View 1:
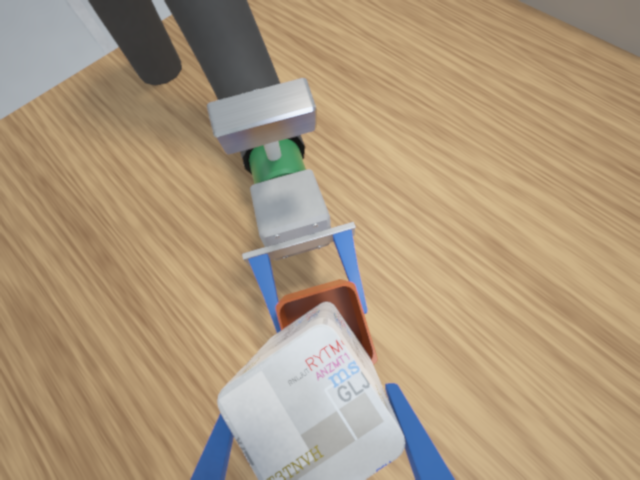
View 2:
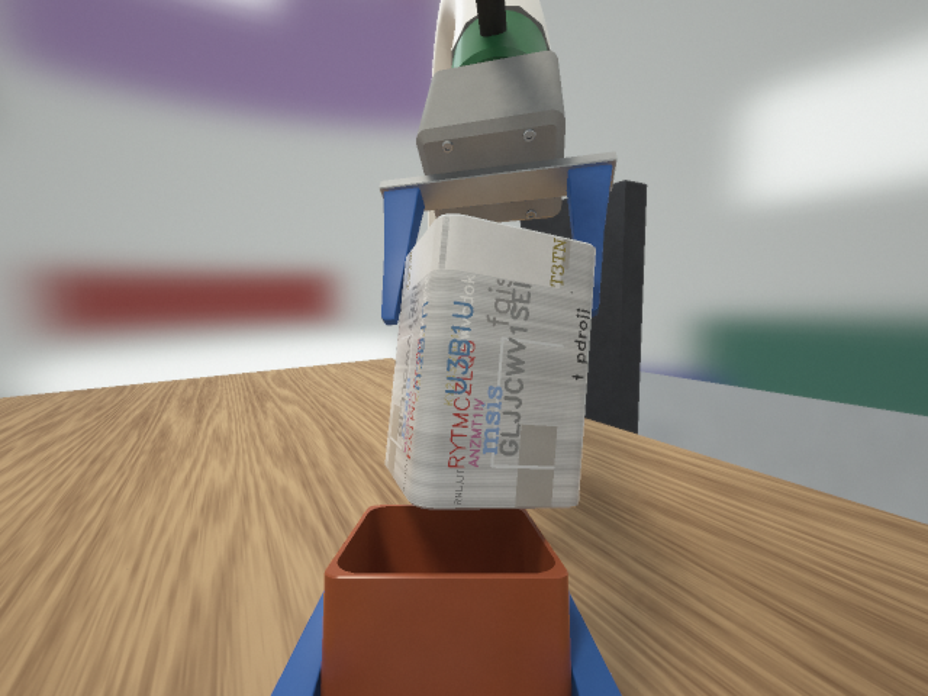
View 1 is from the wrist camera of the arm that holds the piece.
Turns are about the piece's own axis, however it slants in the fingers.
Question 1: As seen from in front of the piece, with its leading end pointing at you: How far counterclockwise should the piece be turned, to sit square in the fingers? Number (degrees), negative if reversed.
31
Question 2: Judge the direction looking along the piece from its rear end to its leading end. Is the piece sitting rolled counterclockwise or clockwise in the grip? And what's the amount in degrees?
31° counterclockwise
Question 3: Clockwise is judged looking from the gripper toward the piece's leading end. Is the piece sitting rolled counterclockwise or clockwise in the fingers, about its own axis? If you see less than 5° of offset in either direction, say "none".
counterclockwise
